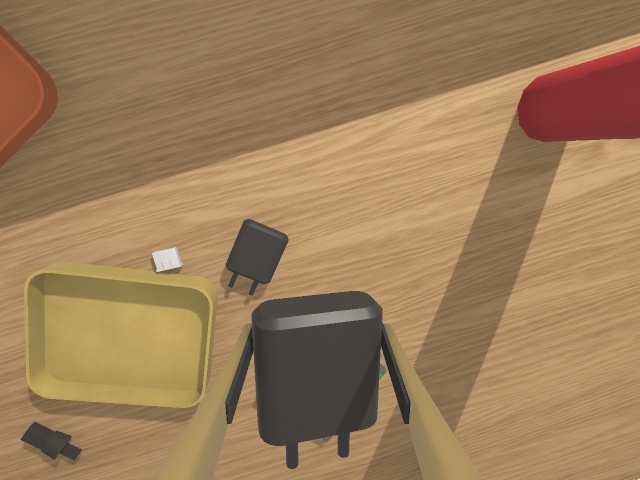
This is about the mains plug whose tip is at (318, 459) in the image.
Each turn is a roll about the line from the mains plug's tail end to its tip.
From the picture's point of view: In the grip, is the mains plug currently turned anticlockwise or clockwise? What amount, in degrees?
14° anticlockwise
